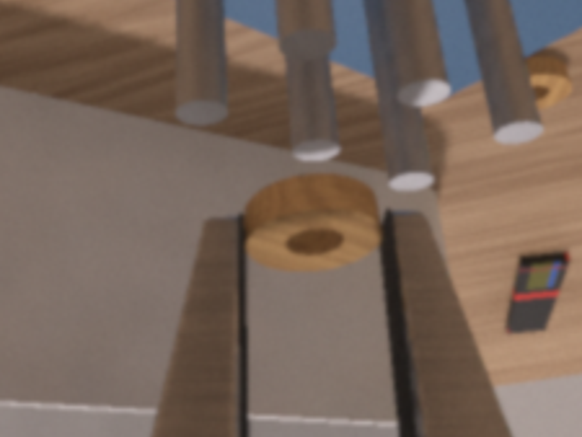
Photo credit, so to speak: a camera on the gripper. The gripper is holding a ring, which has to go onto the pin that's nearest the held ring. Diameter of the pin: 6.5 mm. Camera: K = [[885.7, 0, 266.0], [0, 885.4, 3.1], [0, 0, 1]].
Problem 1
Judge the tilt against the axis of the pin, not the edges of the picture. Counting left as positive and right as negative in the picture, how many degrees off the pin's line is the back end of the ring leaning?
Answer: -2°
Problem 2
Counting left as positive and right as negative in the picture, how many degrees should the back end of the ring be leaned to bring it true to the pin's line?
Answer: 2°
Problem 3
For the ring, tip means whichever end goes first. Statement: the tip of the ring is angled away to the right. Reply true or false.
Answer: false
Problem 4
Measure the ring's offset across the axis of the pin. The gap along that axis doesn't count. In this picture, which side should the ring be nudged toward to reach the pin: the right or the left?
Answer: It should be nudged toward the right.
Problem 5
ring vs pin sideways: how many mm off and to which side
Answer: 1.5 mm, left
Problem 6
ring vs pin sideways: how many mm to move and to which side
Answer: 1.5 mm, right
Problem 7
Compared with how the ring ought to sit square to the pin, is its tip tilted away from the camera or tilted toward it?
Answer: Away from the camera
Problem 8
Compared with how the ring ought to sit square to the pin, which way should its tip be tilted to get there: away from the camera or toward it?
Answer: Toward it
